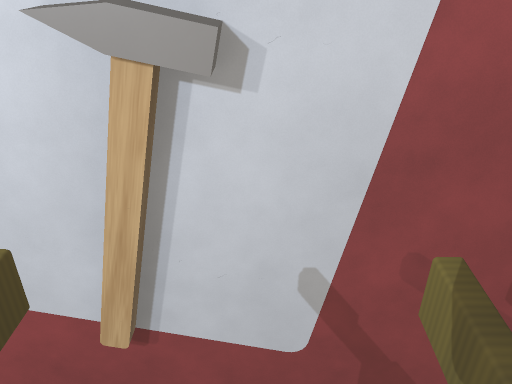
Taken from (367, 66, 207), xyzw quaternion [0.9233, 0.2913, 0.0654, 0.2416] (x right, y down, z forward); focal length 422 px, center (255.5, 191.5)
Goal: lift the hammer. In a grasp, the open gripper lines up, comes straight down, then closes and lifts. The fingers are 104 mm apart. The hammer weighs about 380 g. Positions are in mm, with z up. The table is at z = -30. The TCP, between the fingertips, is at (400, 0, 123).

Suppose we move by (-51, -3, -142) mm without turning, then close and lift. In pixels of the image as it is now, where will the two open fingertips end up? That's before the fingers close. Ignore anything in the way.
(63, 59) and (261, 61)

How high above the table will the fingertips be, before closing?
11 mm

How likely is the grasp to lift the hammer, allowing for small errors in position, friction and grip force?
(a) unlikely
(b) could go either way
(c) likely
c
